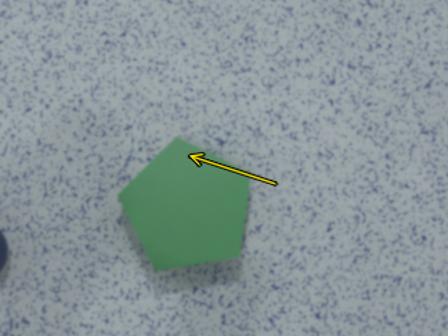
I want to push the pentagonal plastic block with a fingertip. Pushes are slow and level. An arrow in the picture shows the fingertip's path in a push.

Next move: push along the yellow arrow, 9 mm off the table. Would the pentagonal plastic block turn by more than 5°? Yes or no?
Yes

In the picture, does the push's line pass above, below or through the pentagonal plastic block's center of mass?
Above it

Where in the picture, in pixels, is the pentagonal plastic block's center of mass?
(188, 208)

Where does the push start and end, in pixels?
From (275, 183) to (190, 156)
